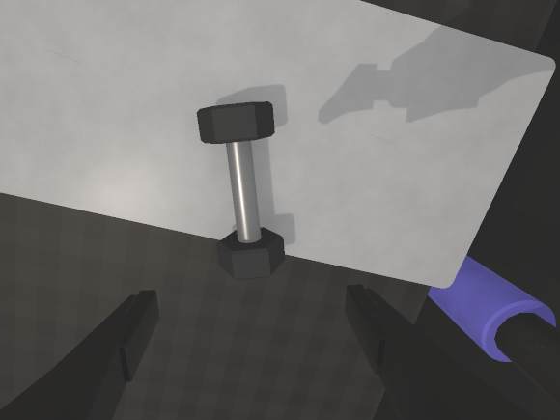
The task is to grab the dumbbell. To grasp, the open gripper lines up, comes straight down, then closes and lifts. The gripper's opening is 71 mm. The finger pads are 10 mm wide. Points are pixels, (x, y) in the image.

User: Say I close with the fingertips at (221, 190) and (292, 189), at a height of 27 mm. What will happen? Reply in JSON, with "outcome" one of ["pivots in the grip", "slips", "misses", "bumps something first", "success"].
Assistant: {"outcome": "success"}
